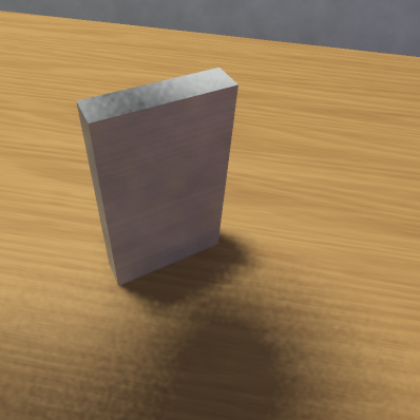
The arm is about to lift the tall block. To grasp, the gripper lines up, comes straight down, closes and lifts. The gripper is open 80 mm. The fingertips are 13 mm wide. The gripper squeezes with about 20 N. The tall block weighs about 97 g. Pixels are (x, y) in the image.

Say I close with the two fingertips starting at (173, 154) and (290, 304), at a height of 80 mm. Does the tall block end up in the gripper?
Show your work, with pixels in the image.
Way in: a finger hits the tall block at (158, 101).
Answer: No.
